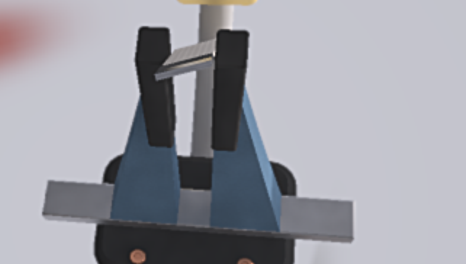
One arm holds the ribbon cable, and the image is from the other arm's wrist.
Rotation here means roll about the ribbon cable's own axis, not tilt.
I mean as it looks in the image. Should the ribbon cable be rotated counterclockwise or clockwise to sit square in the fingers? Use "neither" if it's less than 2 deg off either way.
clockwise
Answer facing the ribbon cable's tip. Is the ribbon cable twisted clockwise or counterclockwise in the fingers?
counterclockwise
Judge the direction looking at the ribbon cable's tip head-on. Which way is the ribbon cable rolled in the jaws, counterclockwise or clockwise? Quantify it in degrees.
17 deg counterclockwise
